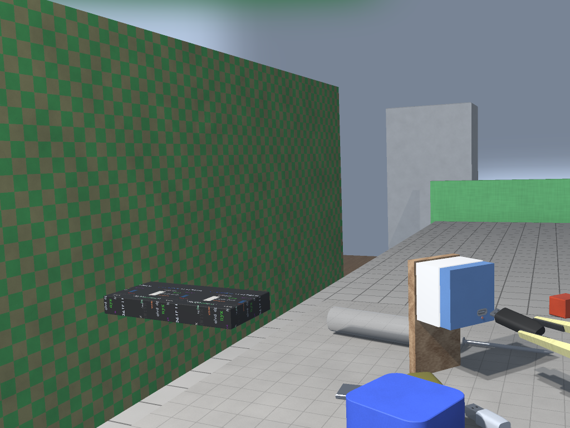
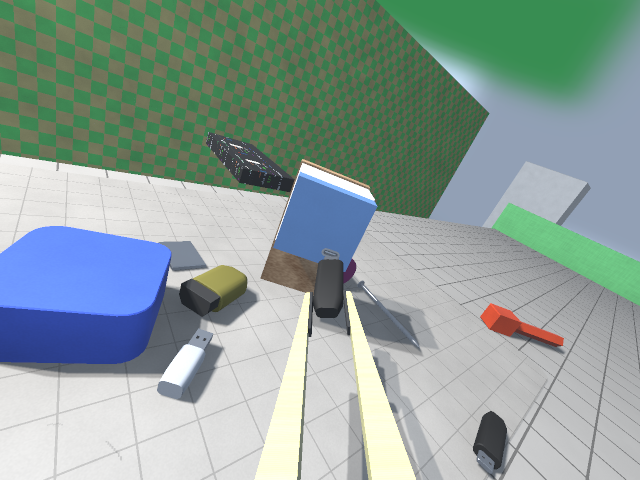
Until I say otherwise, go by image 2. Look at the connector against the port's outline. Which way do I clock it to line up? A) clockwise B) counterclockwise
A

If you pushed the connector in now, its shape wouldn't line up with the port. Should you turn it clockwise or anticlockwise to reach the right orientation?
Turn it clockwise.

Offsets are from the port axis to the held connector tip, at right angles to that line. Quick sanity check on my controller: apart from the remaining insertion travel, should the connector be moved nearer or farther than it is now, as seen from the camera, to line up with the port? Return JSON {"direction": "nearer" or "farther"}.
{"direction": "farther"}

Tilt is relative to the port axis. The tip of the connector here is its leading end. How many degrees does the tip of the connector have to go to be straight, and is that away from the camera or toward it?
5°, away from the camera

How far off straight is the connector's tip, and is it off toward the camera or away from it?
5°, toward the camera

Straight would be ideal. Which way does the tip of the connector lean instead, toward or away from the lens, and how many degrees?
Toward the lens, 5°

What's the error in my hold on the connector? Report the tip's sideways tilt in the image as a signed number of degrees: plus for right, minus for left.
5°
